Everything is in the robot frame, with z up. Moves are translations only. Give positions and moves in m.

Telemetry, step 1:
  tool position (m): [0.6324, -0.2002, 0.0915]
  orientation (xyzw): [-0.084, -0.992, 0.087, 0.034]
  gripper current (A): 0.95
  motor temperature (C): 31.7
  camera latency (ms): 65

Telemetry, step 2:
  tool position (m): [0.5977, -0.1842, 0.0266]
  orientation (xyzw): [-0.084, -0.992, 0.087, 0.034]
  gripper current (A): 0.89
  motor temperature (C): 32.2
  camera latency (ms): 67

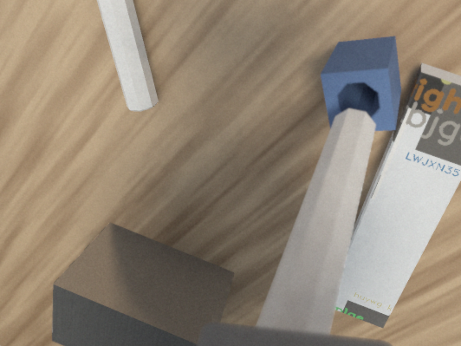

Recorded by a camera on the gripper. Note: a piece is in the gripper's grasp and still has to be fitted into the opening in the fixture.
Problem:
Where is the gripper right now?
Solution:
[0.5977, -0.1842, 0.0266]

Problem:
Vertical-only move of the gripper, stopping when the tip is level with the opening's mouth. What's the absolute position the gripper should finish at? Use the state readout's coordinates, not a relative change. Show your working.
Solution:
Now at [0.5977, -0.1842, 0.0266]
Move by [0.0000, 0.0000, -0.0081]
x: 0.5977 + 0.0000 = 0.5977
y: -0.1842 + 0.0000 = -0.1842
z: 0.0266 - 0.0081 = 0.0185
=> [0.5977, -0.1842, 0.0185]

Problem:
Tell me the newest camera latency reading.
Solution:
67 ms

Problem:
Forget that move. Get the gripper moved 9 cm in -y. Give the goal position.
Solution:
[0.5977, -0.2742, 0.0266]
